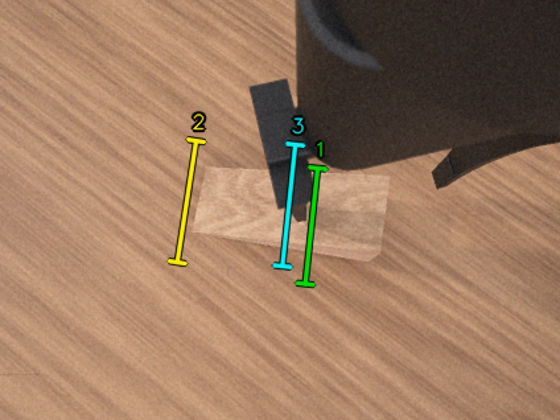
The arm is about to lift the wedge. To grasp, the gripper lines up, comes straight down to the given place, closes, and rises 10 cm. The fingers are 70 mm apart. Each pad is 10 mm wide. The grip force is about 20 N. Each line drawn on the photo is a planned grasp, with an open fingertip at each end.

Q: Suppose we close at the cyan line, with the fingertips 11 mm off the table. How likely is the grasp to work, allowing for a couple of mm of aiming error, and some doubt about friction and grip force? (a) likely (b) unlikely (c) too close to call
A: a
